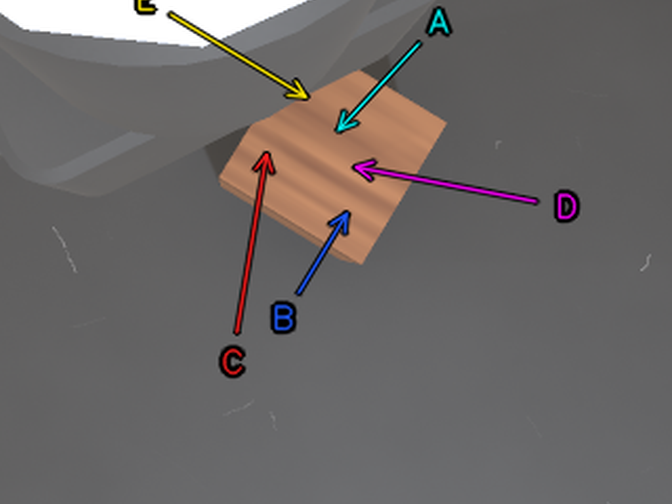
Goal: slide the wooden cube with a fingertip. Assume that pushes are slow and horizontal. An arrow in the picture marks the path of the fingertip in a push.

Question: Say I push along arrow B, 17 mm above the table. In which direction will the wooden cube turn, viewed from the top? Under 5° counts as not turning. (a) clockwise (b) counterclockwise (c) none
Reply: b
